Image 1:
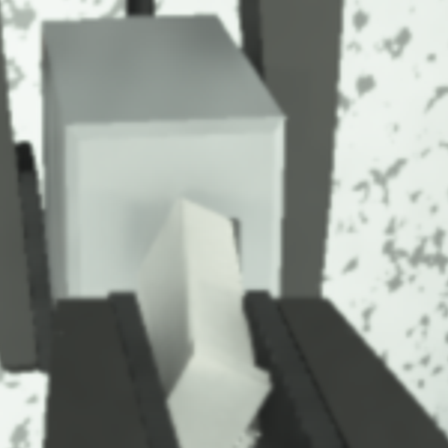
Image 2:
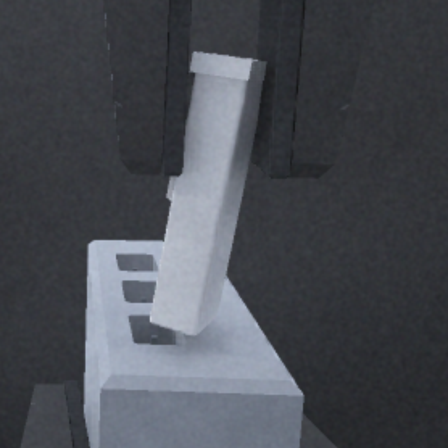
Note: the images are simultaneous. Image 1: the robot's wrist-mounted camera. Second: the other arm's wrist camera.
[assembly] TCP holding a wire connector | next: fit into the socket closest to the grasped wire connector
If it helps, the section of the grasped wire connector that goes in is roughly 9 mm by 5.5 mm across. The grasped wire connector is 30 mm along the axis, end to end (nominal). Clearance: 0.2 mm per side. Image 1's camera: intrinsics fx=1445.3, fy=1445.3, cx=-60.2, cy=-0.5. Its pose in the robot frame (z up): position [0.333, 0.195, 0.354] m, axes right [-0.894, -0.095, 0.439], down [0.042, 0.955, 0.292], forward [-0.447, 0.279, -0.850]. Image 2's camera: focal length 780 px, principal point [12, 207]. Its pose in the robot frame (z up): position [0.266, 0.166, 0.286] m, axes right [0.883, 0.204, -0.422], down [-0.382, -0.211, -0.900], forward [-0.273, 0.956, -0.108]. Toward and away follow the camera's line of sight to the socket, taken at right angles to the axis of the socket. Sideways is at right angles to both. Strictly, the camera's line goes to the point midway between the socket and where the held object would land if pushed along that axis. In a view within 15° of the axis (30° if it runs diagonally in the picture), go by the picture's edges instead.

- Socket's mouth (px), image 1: [208, 264]
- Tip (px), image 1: [183, 247]
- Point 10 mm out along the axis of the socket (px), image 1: [229, 316]
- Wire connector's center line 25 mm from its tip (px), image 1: [196, 392]
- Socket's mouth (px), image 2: [156, 329]
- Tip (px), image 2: [183, 319]
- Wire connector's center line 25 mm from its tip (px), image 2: [226, 102]
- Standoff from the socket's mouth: 2.4 mm
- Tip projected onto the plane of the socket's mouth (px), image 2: [182, 339]
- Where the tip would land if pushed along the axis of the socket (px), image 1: [179, 236]

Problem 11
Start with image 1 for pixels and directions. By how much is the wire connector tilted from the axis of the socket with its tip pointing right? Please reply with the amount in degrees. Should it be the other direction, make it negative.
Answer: 6.8

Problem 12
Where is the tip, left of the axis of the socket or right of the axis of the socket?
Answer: Left

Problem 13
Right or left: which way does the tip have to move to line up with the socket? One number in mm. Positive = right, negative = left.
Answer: 1.5

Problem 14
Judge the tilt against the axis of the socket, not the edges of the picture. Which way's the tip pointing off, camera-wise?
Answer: Away from the camera.

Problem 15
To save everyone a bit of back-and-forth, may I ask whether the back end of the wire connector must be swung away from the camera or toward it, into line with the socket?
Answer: Away

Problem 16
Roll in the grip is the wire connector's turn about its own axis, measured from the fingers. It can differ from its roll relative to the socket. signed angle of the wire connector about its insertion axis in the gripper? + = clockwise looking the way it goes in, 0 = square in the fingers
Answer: +23.6°

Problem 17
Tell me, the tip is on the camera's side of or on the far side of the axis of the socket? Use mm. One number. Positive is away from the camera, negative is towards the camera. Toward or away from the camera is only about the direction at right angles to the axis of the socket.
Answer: -3.8

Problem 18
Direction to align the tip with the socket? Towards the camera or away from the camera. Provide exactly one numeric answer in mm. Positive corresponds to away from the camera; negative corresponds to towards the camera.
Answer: 3.8

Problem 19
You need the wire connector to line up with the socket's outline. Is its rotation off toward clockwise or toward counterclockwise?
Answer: It's off toward clockwise.

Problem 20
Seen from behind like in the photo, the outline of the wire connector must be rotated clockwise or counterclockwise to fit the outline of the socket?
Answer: counterclockwise

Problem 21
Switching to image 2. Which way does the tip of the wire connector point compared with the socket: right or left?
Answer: Left

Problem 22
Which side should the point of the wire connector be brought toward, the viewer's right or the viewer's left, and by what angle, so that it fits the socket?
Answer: The viewer's right, 7.4°
